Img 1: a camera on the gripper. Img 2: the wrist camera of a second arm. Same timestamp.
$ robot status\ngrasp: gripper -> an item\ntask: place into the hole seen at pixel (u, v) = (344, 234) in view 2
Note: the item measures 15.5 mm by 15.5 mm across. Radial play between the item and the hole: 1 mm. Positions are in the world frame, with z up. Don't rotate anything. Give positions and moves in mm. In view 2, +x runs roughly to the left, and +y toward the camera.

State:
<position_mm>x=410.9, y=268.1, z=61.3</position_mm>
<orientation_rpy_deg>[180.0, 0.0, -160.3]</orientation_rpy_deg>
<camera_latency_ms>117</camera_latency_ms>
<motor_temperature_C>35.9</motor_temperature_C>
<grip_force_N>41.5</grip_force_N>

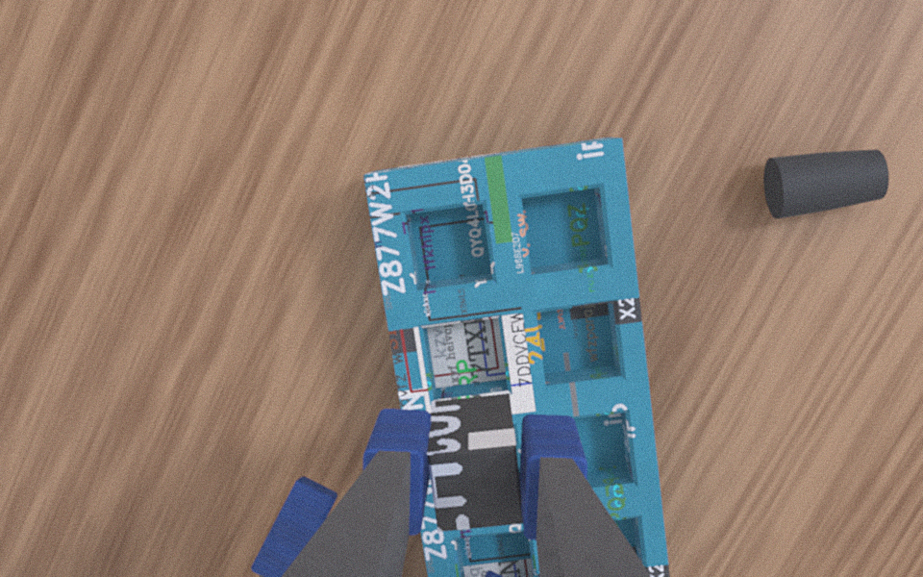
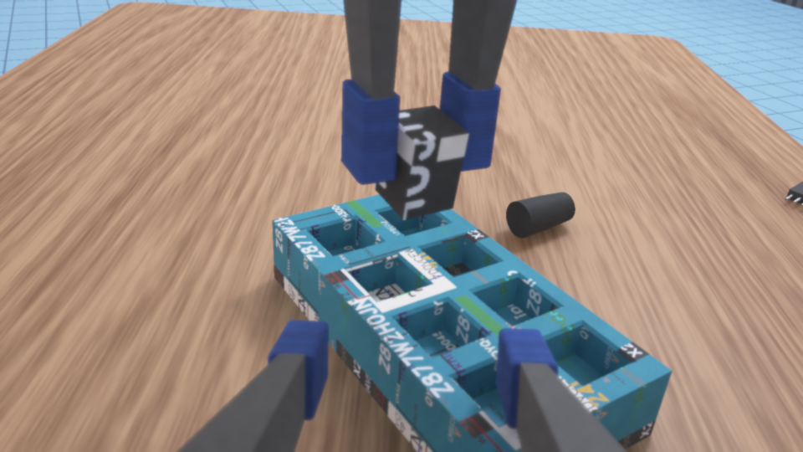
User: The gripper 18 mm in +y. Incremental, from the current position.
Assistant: x=0.0, y=18.0, z=0.0
